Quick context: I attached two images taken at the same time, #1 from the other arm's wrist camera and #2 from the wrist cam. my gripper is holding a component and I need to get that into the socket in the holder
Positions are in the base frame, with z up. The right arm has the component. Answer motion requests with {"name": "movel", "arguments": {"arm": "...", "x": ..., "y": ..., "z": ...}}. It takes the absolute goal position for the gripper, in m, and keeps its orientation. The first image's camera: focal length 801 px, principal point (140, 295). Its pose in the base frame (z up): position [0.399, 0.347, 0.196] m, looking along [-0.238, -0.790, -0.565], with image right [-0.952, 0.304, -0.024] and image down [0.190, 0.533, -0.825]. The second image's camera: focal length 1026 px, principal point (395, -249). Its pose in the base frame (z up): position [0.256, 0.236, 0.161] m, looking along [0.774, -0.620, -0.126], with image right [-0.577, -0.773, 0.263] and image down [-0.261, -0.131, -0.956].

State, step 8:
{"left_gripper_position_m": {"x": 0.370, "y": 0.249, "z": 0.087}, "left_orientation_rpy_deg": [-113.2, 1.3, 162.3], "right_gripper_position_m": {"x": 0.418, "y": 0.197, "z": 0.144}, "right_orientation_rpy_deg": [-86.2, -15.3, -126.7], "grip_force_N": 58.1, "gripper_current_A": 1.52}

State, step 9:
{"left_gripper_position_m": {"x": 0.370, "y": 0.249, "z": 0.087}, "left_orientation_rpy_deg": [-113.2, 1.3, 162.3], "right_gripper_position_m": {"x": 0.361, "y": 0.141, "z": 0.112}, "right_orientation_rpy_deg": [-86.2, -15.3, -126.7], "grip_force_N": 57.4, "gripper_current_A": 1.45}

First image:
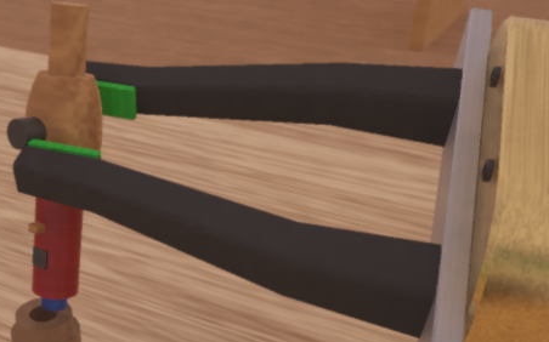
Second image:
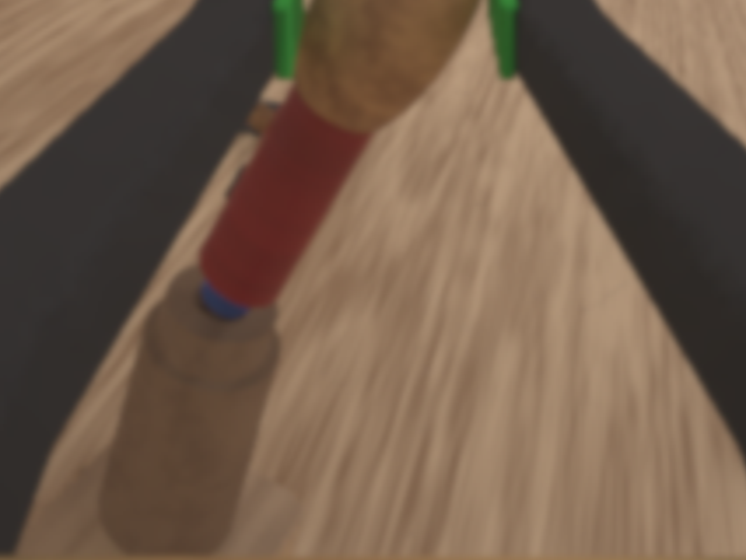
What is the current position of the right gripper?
{"x": 0.361, "y": 0.141, "z": 0.112}
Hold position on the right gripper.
{"name": "movel", "arguments": {"arm": "right", "x": 0.361, "y": 0.141, "z": 0.112}}
